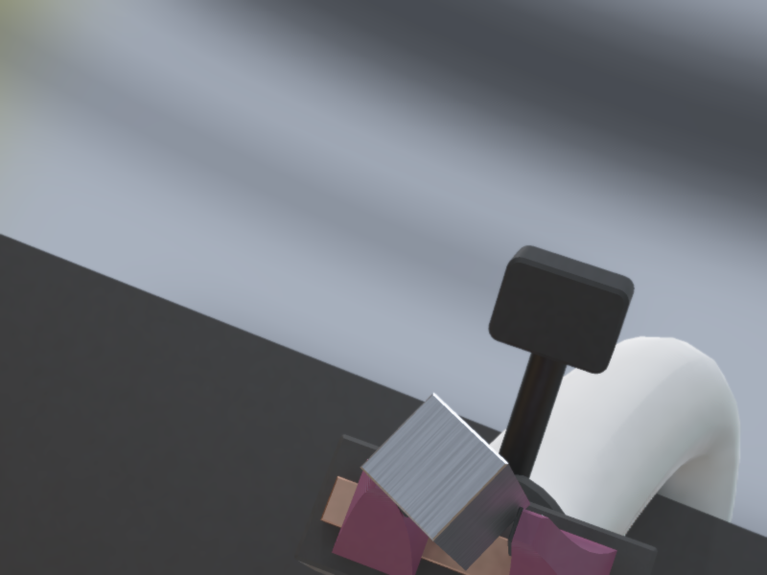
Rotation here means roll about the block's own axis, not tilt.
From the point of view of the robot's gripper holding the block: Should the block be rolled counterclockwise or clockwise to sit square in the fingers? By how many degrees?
clockwise, 25 degrees
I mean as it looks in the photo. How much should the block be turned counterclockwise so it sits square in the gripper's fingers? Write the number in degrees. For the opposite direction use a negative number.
25
